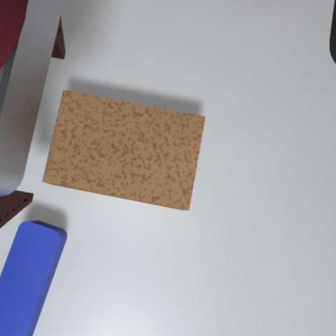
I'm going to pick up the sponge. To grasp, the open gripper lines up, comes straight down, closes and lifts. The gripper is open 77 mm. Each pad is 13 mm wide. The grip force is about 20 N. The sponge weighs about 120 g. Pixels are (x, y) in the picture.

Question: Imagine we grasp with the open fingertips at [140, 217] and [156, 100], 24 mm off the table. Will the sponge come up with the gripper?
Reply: Yes
